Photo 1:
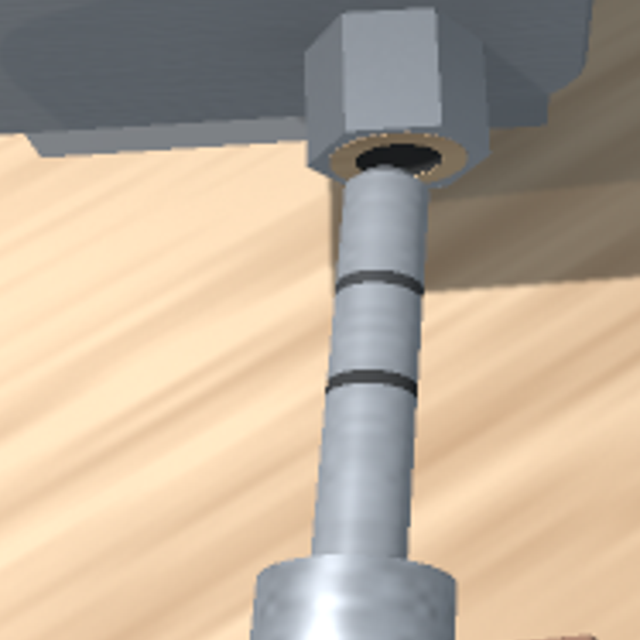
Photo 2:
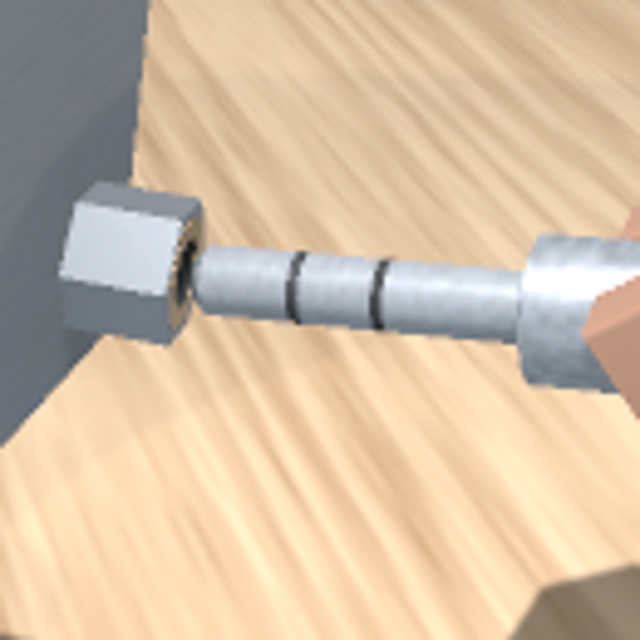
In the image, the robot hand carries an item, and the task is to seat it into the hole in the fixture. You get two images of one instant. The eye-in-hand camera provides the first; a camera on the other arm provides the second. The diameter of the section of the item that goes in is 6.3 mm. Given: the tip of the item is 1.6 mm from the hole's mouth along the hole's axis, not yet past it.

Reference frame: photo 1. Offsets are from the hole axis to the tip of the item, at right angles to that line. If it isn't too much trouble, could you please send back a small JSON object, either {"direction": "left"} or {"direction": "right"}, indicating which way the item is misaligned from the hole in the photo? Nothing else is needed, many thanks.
{"direction": "left"}

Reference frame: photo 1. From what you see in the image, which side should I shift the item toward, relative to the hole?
The right

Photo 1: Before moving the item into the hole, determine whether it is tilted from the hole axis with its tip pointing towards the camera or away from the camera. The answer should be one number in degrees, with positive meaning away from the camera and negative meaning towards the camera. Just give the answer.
+7

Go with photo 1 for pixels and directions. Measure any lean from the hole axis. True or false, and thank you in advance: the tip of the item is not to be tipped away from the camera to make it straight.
True

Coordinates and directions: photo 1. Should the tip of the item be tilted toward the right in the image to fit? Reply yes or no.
no

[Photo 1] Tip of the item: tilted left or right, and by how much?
Right by 6°

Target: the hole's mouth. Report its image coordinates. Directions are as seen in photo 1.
(398, 160)

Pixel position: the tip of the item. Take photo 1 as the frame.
(387, 181)

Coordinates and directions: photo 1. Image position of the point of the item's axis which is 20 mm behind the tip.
(368, 435)

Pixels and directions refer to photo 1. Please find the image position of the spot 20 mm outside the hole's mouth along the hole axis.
(410, 421)

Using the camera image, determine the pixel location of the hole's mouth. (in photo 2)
(185, 272)

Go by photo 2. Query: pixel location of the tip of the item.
(200, 278)

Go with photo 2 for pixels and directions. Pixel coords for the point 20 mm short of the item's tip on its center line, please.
(420, 298)

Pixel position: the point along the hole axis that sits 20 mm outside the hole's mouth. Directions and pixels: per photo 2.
(407, 314)

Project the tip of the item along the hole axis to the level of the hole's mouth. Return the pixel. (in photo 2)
(182, 275)

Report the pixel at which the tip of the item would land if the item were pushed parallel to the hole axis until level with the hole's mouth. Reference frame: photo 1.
(387, 161)
